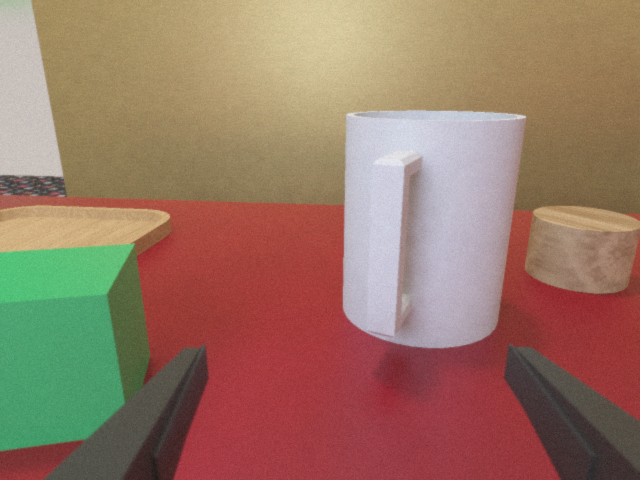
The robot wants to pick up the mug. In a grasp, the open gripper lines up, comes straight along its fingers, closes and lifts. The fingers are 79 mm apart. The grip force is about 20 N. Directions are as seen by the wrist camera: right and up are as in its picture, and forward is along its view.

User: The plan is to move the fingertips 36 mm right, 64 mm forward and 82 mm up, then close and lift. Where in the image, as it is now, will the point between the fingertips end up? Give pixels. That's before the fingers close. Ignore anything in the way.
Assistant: [433, 118]

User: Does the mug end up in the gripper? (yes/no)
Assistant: no
